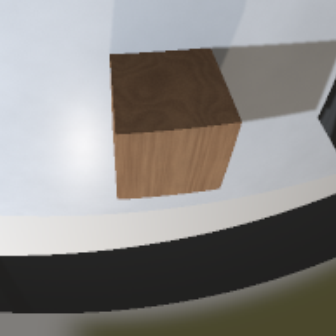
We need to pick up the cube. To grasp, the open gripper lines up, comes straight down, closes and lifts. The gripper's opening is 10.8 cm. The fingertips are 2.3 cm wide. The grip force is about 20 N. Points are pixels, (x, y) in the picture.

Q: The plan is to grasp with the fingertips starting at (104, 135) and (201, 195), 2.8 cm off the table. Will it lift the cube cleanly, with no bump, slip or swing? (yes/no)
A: no
